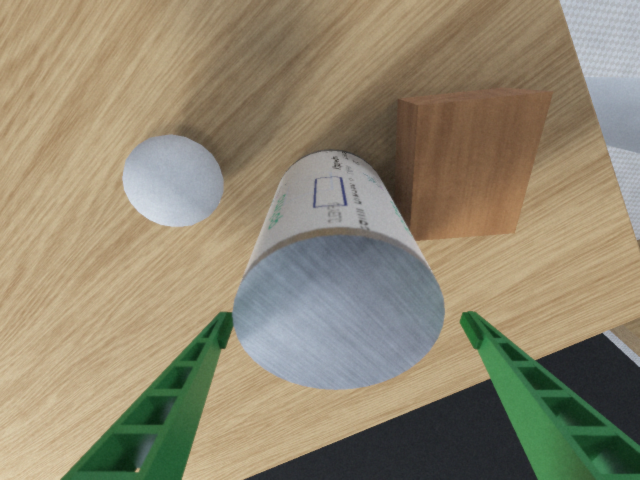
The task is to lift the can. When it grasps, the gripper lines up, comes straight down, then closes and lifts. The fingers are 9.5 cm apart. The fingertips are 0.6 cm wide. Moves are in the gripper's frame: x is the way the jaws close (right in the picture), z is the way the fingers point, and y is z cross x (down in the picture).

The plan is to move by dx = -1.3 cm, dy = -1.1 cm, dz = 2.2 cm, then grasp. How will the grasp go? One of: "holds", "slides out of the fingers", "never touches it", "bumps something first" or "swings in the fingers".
holds

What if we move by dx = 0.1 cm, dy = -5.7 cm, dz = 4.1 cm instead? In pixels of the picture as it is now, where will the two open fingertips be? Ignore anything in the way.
[240, 156] and [454, 155]

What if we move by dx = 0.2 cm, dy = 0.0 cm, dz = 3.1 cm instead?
[253, 273] and [439, 272]
